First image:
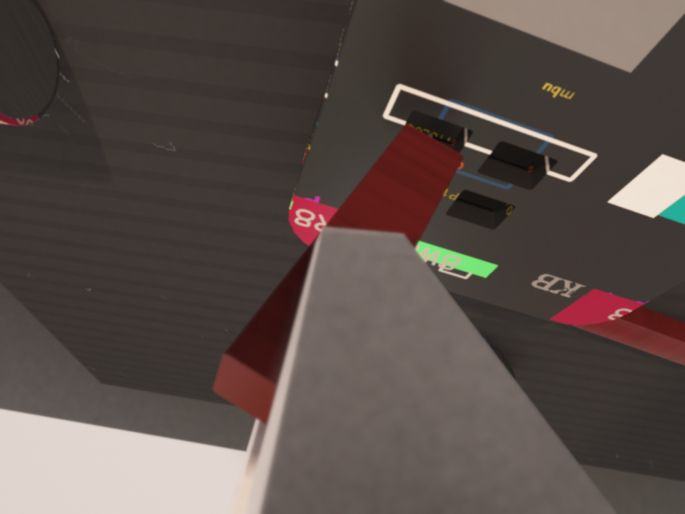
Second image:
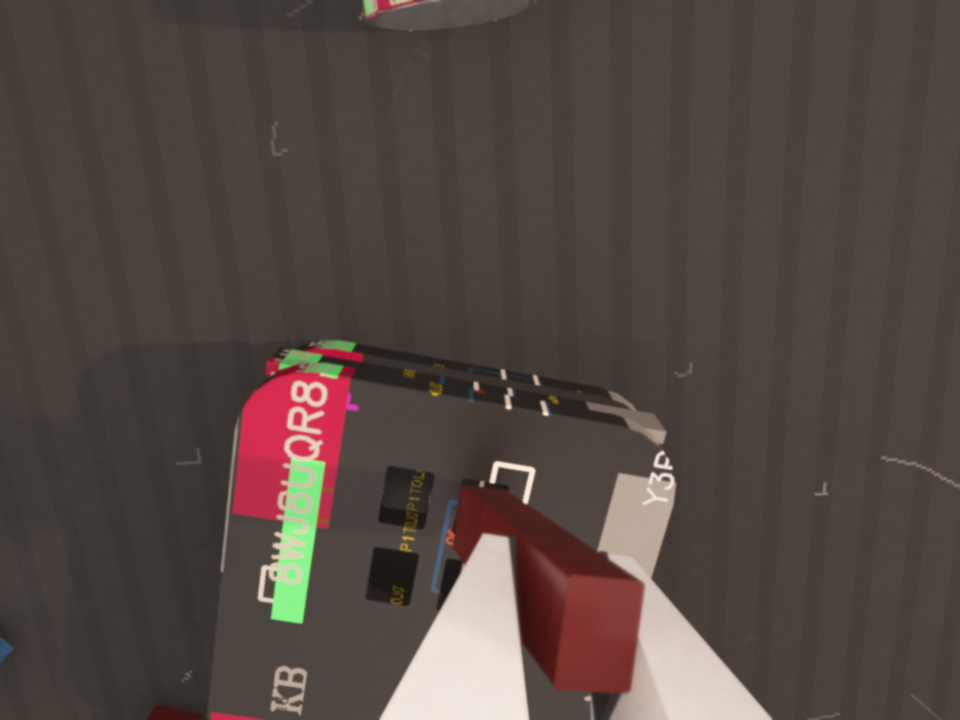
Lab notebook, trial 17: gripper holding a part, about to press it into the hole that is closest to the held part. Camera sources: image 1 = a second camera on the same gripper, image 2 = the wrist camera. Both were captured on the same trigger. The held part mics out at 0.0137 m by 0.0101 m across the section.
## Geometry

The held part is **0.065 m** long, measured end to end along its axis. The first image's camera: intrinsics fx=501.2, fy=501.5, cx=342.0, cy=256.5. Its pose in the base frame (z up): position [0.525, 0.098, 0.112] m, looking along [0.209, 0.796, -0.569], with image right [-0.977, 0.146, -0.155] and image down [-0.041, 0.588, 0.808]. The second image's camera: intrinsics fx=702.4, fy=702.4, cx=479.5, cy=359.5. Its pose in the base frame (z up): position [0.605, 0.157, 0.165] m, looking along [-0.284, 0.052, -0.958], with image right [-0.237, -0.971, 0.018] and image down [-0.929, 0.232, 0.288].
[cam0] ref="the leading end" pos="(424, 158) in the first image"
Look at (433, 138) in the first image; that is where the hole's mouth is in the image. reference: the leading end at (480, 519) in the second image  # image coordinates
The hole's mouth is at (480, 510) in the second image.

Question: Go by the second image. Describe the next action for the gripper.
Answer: Tilt the part's back end 12 deg to the left and 17 deg away from the viewer, pivoting on its leading end. Shift the part 1 mm away from the viewer. Then slide it straight in.
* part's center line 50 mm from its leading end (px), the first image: (320, 318)
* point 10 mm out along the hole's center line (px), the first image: (430, 170)
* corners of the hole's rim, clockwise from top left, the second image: (462, 477), (509, 485), (497, 541), (451, 534)
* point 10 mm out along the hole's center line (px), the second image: (481, 534)
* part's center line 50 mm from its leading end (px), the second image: (559, 595)
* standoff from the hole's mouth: 7 mm
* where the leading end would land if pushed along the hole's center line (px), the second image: (479, 504)
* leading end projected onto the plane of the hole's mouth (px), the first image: (426, 137)
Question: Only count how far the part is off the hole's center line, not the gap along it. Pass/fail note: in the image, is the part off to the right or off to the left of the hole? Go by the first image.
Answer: Off to the left
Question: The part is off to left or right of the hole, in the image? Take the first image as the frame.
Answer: Left
